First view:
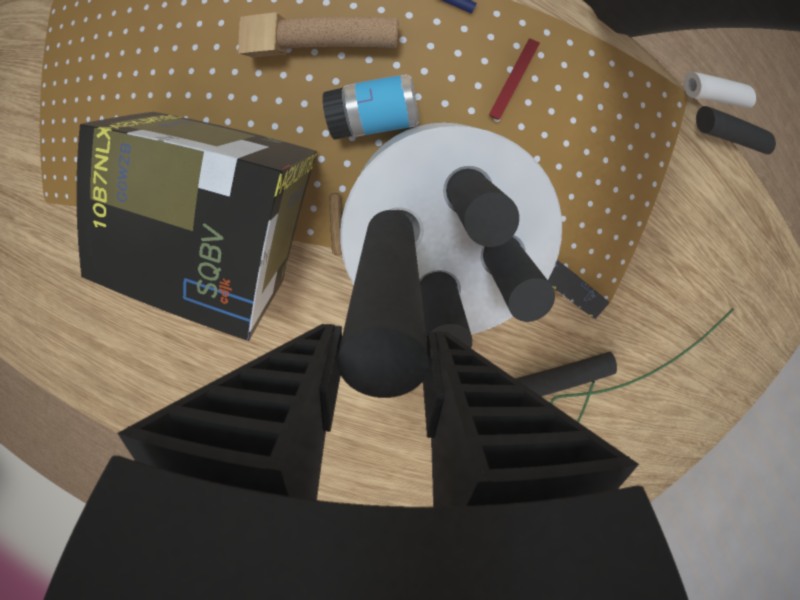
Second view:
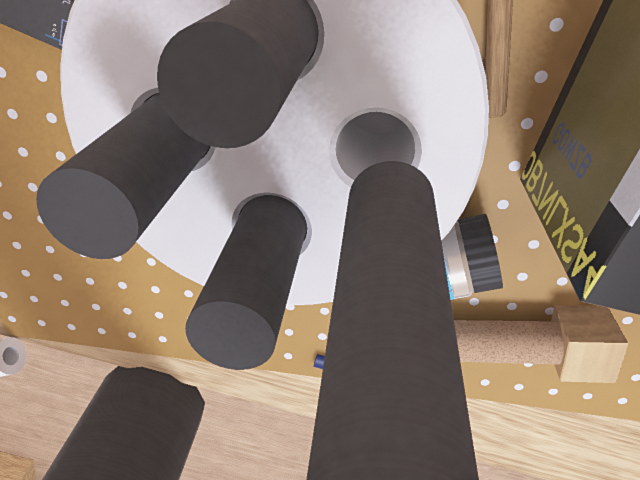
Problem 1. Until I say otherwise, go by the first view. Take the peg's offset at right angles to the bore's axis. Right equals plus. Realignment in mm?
4.6 mm
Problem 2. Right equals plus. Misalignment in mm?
-4.6 mm
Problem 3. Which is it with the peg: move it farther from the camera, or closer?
Move it farther from the camera, 6.5 mm.
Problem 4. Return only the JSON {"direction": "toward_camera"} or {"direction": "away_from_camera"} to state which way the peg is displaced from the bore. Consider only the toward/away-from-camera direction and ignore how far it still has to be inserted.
{"direction": "toward_camera"}
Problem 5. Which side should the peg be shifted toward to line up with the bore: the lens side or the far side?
the far side
